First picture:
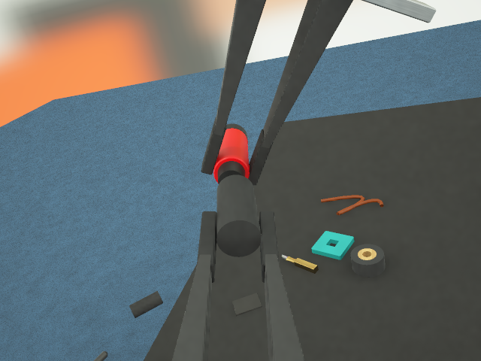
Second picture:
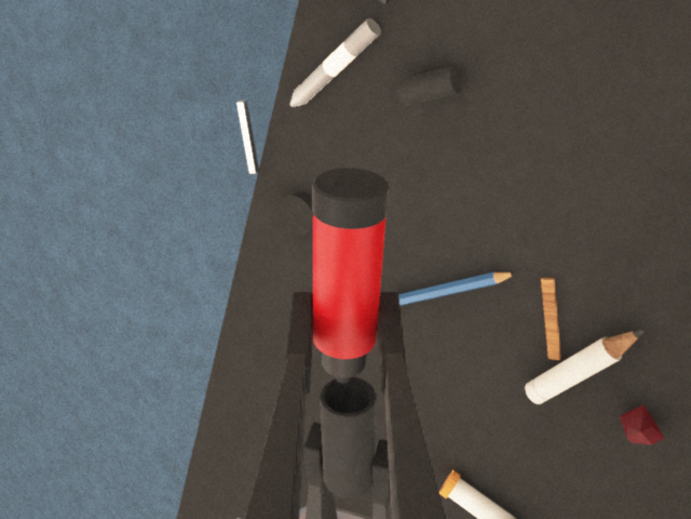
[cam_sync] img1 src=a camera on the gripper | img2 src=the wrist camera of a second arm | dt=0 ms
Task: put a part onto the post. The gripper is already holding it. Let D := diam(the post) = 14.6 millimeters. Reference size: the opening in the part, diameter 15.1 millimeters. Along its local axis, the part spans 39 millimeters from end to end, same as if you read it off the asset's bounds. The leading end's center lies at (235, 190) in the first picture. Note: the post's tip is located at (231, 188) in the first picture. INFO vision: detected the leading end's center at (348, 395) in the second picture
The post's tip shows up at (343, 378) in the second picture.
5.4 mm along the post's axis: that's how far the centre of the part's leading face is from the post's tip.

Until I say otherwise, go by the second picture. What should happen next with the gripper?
Swing the part's tail end 2° left, pivoting on its leading end. Move the part 1.8 mm left and 1.9 mm farther from the camera. Then guide it straight on.
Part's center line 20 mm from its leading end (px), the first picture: (237, 213)
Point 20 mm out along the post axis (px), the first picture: (230, 209)
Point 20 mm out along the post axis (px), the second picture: (341, 422)
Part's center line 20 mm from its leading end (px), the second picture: (348, 439)
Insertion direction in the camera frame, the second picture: [0.03, -0.85, -0.53]
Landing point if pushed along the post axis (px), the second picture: (348, 382)
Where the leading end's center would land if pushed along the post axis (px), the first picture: (235, 185)
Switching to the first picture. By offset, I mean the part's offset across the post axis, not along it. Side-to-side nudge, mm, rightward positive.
-2.2 mm
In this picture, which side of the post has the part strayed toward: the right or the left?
It has strayed toward the right.
